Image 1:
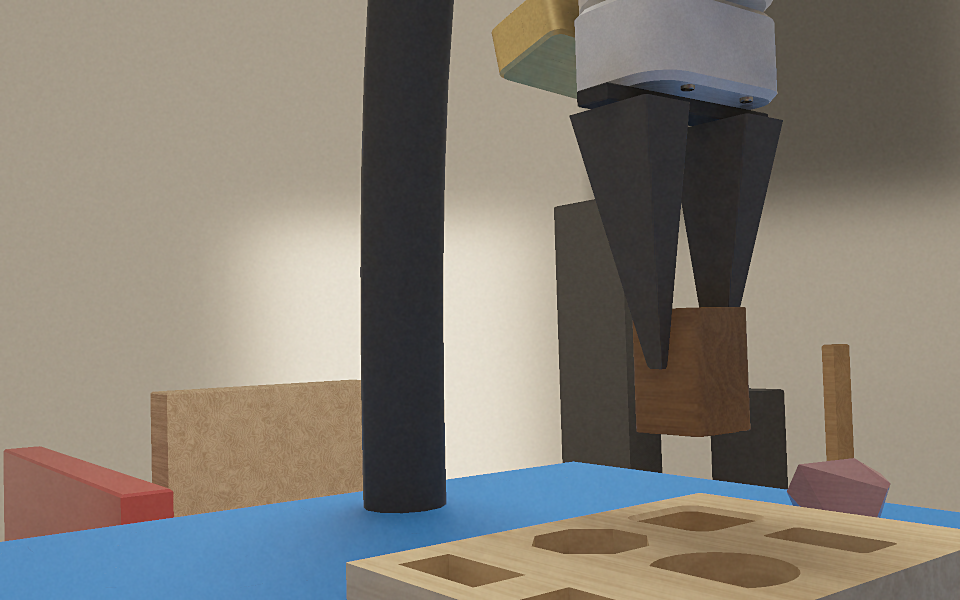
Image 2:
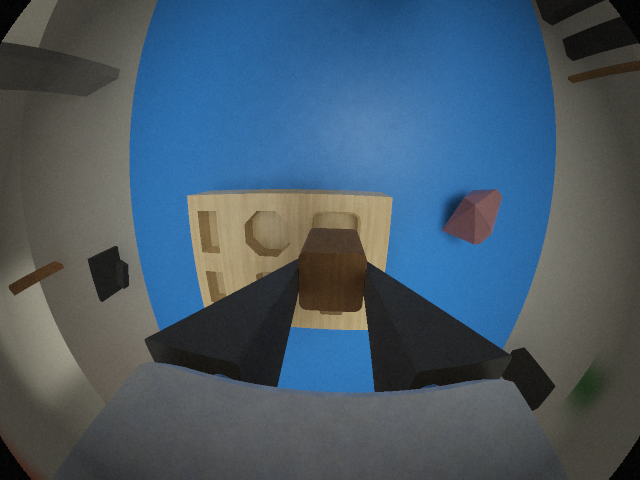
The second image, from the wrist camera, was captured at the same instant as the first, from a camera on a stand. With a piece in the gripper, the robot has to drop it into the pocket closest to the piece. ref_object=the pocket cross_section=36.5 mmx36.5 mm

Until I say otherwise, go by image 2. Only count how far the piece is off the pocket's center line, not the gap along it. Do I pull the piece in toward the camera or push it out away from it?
Pull it in toward the camera, 1.1 mm.
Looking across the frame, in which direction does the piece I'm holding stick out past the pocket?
To the left.
